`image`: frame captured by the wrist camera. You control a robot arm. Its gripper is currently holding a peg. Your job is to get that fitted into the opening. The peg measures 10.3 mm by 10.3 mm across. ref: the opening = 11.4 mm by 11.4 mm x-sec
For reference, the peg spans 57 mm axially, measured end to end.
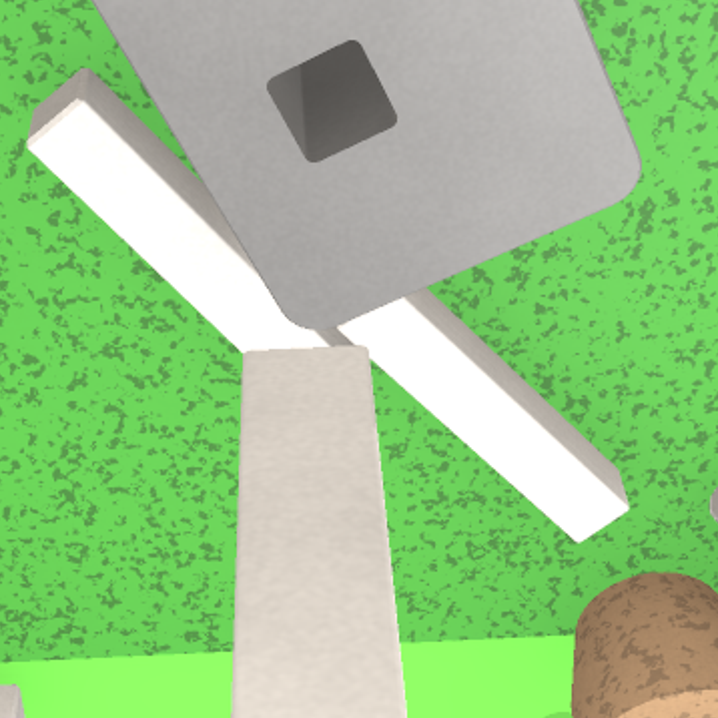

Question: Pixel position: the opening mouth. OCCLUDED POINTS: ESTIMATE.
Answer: x=332, y=102

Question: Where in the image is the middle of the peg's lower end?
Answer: x=308, y=399

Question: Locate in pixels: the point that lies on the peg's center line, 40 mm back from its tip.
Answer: x=319, y=711

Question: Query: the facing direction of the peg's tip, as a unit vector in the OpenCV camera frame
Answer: [-0.02, -0.55, 0.83]

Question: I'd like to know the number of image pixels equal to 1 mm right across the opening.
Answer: 9.1

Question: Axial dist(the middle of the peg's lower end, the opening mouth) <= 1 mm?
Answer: no

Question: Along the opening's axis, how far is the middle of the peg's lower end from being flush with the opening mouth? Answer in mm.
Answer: 55.8 mm

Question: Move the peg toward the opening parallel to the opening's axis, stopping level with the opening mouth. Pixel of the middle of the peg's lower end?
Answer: x=291, y=102

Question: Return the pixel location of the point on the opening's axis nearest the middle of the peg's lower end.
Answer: x=361, y=399

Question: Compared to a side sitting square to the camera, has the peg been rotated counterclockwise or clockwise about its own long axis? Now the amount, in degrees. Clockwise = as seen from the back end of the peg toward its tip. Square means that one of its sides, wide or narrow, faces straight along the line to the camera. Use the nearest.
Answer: counterclockwise, 1°

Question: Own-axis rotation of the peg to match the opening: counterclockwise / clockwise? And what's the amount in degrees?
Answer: counterclockwise, 24°

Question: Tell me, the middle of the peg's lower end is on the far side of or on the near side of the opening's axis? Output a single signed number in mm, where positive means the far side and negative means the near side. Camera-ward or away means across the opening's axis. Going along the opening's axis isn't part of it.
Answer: -0.5

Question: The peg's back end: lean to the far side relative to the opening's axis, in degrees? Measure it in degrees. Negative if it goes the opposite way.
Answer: -6
